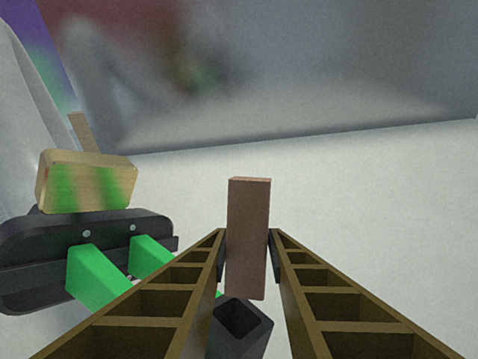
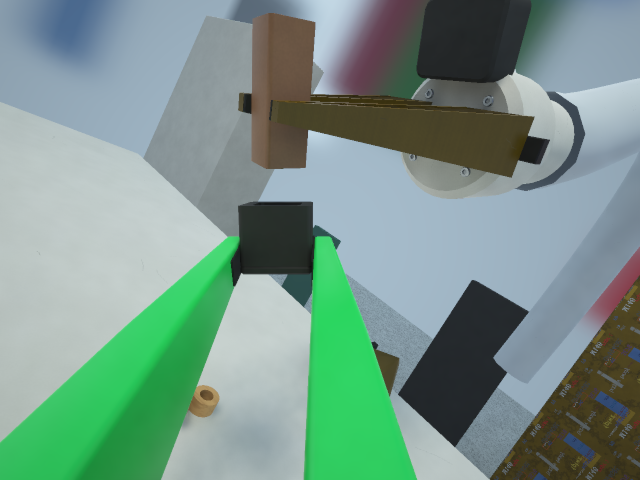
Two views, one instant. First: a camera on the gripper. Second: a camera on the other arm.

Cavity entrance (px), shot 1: (236, 316)
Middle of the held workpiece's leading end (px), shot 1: (245, 287)
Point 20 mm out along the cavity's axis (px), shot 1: (249, 275)
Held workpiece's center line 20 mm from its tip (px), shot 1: (248, 240)
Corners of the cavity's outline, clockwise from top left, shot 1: (209, 311), (235, 296), (263, 321), (238, 341)
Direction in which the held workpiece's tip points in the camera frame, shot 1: [-0.04, 0.99, 0.10]
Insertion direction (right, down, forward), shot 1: [-0.27, 0.95, 0.17]
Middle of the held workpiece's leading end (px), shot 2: (278, 164)
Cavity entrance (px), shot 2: (278, 203)
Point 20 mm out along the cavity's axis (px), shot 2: (277, 148)
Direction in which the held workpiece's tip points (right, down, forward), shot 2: [-0.08, 0.92, 0.39]
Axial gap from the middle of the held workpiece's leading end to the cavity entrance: 14.4 mm
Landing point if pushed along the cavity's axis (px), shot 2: (278, 203)
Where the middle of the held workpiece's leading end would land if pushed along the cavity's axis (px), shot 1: (236, 316)
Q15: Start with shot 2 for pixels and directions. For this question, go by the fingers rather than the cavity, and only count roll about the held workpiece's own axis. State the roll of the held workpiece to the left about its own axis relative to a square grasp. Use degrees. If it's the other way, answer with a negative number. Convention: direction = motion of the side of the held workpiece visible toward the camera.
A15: 6.6
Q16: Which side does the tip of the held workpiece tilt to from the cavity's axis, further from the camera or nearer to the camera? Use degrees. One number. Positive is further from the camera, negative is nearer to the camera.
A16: 13.4
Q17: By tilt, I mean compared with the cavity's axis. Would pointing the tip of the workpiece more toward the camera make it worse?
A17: No
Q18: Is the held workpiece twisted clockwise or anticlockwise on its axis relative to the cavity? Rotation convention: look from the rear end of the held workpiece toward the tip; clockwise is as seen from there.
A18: Anticlockwise
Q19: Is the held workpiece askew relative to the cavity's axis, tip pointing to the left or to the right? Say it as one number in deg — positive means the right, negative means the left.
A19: -3.3
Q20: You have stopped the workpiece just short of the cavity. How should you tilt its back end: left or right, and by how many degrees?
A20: Left, 3.3°
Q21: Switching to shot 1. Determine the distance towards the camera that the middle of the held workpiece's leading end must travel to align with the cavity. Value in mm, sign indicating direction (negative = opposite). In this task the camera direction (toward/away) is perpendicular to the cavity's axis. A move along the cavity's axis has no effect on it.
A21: -0.1
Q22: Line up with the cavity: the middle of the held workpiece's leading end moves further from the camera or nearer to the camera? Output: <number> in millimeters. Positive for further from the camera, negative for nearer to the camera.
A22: 0.1
